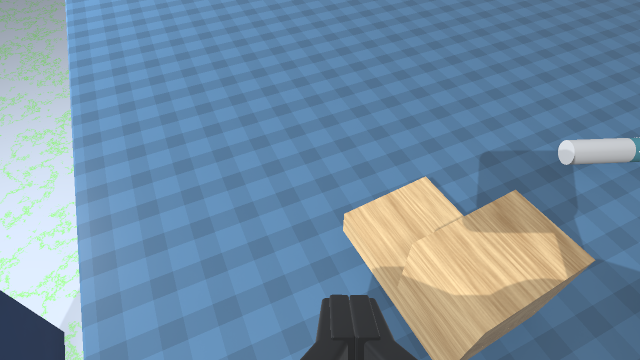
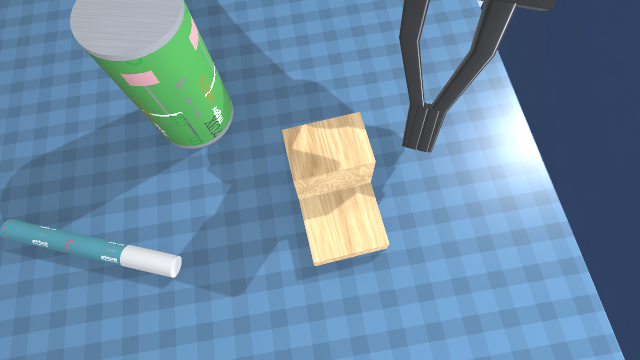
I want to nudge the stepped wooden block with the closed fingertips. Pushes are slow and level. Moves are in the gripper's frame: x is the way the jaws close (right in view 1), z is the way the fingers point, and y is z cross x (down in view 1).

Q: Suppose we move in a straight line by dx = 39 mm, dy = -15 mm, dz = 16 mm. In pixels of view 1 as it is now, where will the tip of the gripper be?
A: (439, 265)

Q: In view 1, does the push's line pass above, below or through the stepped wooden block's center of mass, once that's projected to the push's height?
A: Through it

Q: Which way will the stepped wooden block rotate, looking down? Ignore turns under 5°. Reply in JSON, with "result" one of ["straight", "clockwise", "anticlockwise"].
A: {"result": "straight"}
